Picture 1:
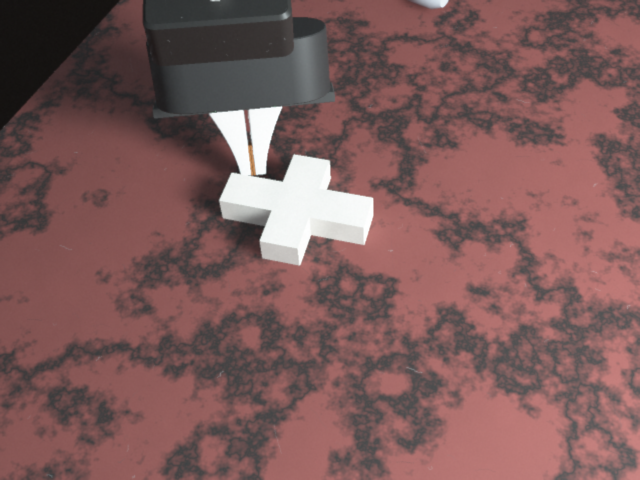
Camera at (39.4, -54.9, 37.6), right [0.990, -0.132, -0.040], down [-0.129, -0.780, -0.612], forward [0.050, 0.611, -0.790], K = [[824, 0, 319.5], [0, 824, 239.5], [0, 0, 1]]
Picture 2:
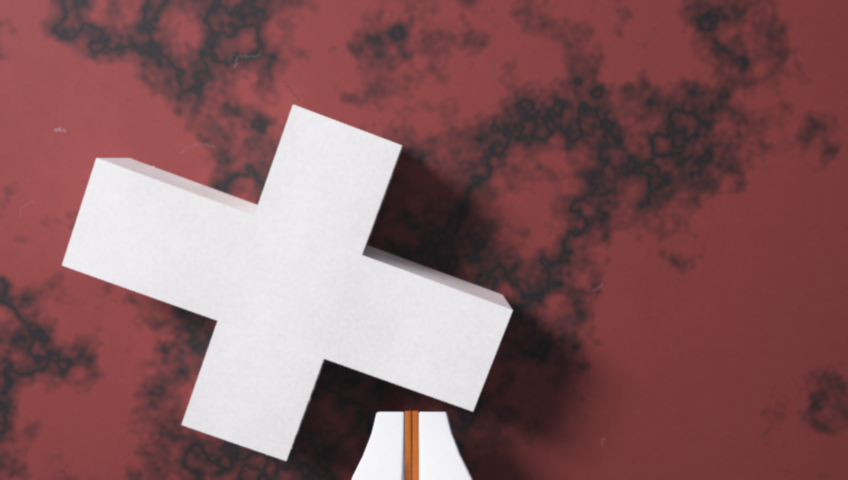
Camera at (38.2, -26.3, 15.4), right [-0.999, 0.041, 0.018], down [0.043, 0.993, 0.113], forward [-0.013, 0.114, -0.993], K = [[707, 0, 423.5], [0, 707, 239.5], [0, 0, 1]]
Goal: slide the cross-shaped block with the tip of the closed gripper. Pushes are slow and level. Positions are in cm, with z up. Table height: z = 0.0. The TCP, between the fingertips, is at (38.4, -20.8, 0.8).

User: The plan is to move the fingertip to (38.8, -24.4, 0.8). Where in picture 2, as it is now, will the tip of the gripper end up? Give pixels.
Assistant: (384, 254)

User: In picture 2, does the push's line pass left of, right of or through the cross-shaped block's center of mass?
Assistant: Right of it

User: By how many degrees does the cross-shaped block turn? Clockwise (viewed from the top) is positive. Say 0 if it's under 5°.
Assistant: -31
